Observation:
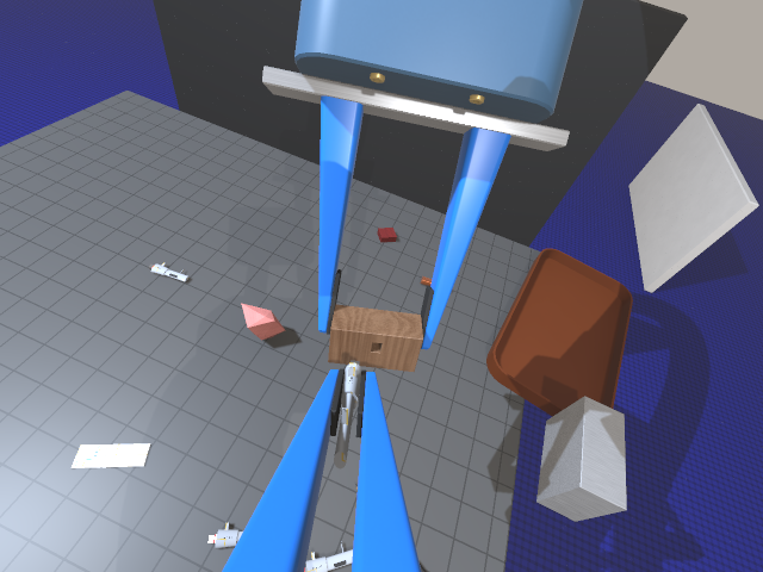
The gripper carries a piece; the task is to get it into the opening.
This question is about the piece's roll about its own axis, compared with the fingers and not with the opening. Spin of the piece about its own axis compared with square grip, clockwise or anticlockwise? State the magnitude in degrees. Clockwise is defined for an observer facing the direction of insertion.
Can't tell exactly from this view: somewhere between 21° clockwise and 11° anticlockwise. I'd look again from closer, or from another side.
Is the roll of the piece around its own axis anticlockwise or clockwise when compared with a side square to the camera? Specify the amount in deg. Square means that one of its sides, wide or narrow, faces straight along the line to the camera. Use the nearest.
Unclear from this view: somewhere between 4° clockwise and 28° anticlockwise. A closer look or another angle would help.
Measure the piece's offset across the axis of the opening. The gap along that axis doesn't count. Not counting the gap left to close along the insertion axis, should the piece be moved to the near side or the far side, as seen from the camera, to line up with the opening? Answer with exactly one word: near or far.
near
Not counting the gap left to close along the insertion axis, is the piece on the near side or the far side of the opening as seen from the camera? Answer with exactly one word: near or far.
far
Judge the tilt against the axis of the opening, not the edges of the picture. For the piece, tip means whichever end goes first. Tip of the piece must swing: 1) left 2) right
1
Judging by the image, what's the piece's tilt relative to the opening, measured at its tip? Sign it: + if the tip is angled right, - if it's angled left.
2°
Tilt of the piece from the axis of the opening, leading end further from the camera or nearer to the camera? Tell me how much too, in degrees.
further, 5°
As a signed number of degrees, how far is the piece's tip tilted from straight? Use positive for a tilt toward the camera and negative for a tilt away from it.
-5°
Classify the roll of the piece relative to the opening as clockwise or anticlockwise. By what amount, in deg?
Can't tell exactly from this view: somewhere between 6° clockwise and 27° anticlockwise. I'd look again from closer, or from another side.
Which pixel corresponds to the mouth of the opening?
(376, 347)
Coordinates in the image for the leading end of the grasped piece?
(354, 365)
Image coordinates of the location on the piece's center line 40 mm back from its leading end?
(341, 448)
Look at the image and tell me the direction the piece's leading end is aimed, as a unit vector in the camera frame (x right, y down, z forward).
[0.04, -0.48, 0.87]
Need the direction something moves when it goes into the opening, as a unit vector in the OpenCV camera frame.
[0.02, -0.57, 0.82]
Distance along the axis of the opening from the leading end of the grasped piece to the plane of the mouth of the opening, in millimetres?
4.5 mm
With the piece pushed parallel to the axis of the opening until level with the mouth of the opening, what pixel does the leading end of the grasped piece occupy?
(355, 357)
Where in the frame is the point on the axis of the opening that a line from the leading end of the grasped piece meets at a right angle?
(376, 355)
